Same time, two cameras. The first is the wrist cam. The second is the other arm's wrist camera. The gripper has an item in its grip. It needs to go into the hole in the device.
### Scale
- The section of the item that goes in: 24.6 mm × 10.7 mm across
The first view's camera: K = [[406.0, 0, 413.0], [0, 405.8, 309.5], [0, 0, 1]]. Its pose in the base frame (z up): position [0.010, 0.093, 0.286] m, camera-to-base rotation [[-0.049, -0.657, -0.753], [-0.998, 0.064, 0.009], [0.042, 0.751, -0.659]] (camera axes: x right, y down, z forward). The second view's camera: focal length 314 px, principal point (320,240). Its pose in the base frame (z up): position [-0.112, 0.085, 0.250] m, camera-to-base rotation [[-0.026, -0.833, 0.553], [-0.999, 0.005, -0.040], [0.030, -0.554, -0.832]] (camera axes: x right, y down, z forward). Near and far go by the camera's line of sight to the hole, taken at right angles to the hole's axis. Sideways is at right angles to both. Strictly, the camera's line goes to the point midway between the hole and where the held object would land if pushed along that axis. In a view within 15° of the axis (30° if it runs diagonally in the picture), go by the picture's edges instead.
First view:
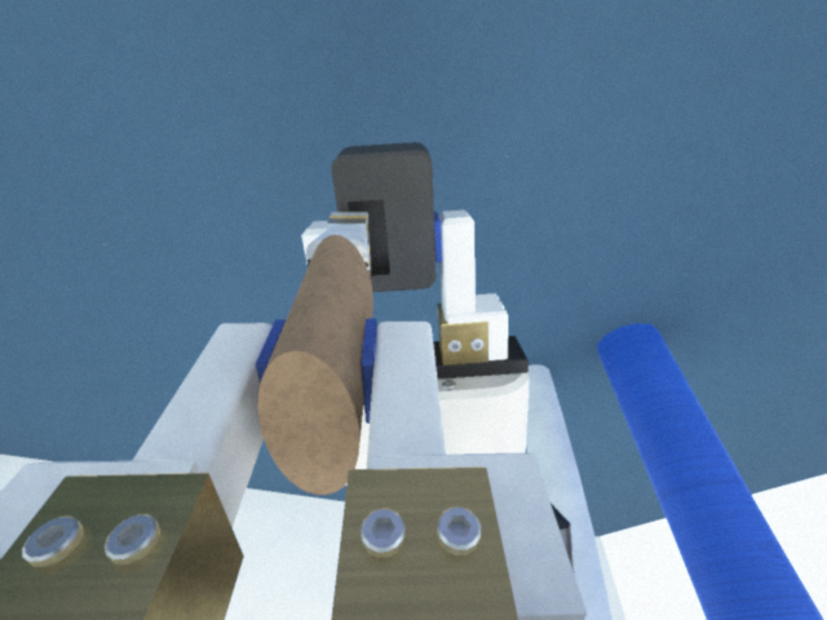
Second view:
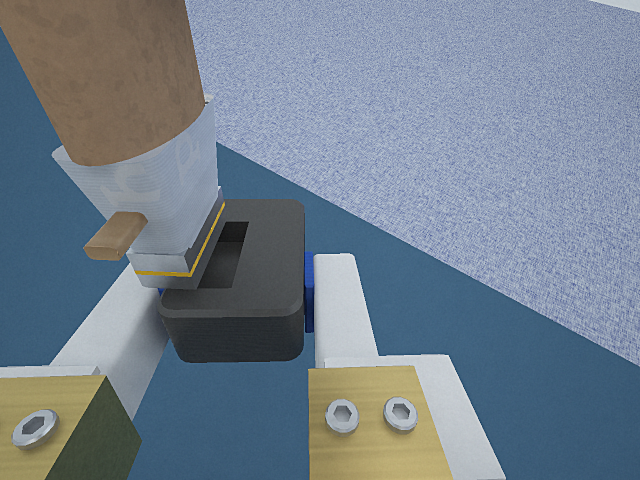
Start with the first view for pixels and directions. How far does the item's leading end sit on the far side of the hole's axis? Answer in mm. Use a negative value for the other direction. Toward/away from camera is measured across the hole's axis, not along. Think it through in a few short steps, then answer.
The first view: leading end at (352,249), hole at (370,240)
The second view: leading end at (191,250), hole at (218,250)
Let g be the gap along the axis, d the offset away from the first view's camera, and s the offset to the right in the first view
s ≈ -4.5 mm
In the first view it looks 3.9 mm out along the axis: 0.35 g + 0.93 d + 0.05 s = 3.9
In the second view it looks 1.4 mm out along the axis: 0.79 g - 0.47 d - 0.39 s = 1.4
Solving: g = 1.8 mm, d = 3.8 mm
Answer: 3.8

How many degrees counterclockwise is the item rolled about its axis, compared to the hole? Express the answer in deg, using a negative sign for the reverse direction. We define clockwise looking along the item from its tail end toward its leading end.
-4

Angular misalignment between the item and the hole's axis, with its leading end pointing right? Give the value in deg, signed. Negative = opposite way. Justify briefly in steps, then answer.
Leading end at (352,249)
50 mm back along its center line: (330,346)
If it were straight, that would be at (327,337)
The difference has a component of 4.8 px right
At about 4.82 px/mm, that's 4.8 / 4.82 = 1.0 mm
Its tail end leans asin(1.0 / 50) = 1° that way, so its leading end points left
Answer: -1

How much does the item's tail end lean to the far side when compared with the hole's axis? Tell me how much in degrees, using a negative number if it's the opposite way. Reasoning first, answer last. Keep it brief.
Leading end at (352,249)
50 mm back along its center line: (330,346)
If it were straight, that would be at (327,337)
The difference has a component of 8.7 px to the far side
At about 3.87 px/mm, that's 8.7 / 3.87 = 2.2 mm
Its tail end leans asin(2.2 / 50) = 3° that way, so its leading end points to the near side
Answer: 3

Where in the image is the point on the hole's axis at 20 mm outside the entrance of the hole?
(365,265)

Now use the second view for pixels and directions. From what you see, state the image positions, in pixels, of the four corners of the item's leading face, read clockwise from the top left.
(187,219), (226,220), (196,289), (146,287)

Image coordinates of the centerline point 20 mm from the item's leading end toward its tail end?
(166,172)

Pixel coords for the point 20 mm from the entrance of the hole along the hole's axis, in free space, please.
(201,174)

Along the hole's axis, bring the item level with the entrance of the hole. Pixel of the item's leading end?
(193,256)

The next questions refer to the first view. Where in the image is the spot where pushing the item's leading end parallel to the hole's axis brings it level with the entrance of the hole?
(353,246)

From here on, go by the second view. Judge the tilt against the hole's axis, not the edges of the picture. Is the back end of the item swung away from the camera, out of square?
No

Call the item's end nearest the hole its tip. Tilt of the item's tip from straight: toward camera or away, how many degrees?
Away, 3°
